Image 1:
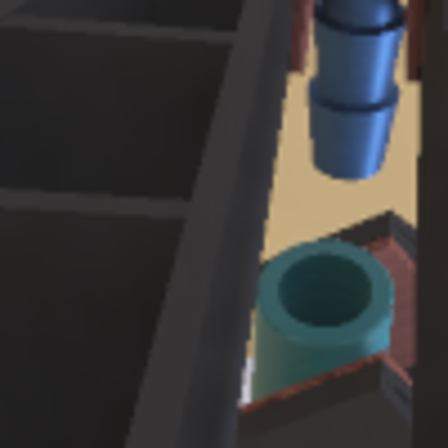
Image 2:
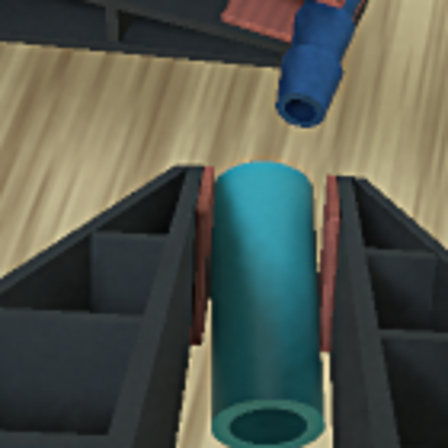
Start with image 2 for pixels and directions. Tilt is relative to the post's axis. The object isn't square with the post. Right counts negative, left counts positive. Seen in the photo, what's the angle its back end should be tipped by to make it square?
14°

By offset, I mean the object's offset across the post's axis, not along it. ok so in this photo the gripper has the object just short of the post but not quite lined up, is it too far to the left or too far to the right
too far to the left

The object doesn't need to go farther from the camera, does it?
No, it doesn't.

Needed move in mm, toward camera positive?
1 mm

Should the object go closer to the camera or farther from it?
Closer
